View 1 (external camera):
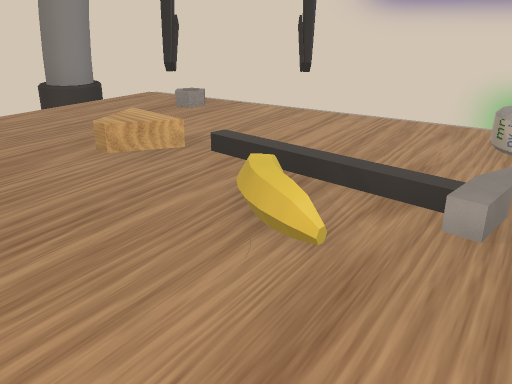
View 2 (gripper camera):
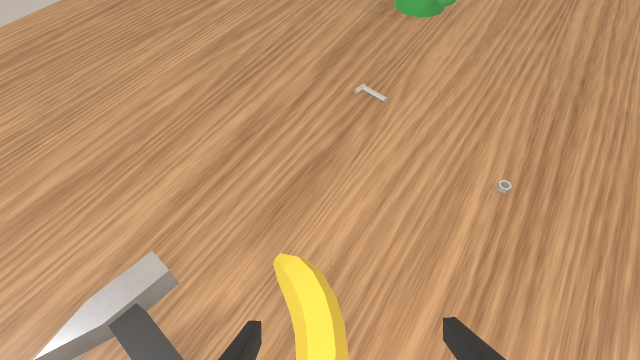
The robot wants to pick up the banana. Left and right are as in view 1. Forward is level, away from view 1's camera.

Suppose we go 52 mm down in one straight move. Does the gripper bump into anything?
No
